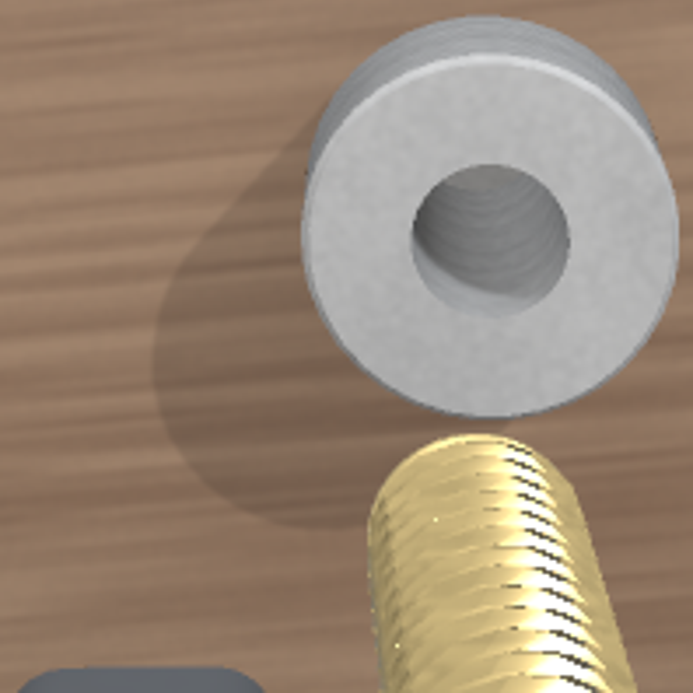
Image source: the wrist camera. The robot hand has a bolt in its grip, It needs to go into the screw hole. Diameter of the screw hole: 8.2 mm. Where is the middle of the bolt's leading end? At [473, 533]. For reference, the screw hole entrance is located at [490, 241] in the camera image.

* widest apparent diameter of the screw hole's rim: 159 px
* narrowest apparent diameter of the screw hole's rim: 152 px
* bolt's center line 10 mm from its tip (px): [504, 684]
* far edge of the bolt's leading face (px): [483, 634]
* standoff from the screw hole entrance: 37 mm
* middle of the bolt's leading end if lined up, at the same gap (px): [532, 606]
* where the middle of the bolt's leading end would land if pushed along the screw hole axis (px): [449, 190]

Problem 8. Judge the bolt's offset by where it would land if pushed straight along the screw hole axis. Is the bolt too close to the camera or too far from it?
Too close

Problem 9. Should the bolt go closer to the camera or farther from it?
Farther

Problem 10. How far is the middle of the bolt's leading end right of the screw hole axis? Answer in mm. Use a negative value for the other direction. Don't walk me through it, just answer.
-2

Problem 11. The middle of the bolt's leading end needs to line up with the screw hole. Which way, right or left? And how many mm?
2 mm right

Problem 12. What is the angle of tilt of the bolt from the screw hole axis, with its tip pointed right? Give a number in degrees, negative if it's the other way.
-4

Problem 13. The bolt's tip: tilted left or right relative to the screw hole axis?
left
